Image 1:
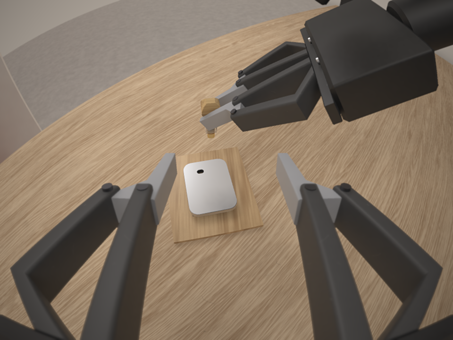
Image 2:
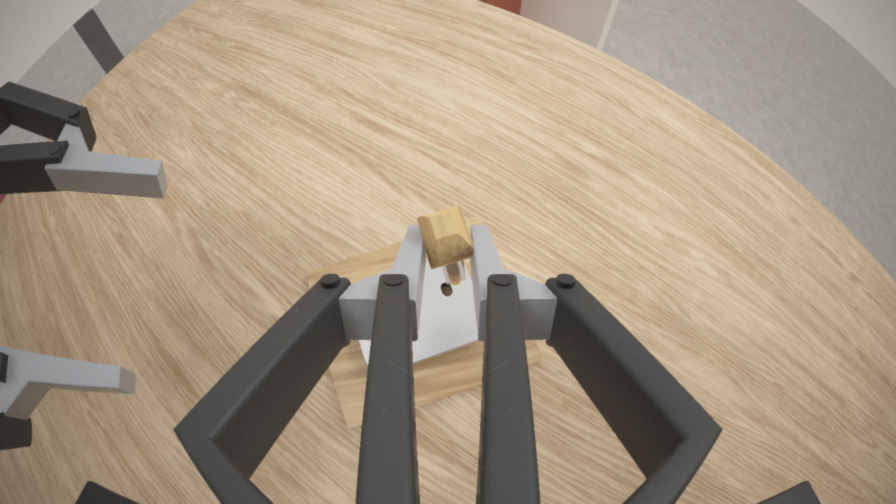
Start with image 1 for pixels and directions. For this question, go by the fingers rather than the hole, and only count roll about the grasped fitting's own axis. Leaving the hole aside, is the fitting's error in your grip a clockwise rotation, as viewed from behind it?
No
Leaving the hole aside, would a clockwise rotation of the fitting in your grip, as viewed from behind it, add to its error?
No
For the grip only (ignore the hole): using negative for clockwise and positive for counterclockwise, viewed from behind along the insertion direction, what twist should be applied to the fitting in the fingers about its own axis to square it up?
-16°
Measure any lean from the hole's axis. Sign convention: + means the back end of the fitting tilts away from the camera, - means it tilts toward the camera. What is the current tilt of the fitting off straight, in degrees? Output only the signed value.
-5
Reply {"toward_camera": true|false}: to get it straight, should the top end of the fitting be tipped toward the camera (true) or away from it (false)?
{"toward_camera": false}
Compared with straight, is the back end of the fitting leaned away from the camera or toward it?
Toward the camera
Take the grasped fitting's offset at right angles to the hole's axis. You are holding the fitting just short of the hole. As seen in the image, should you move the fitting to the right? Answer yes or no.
No
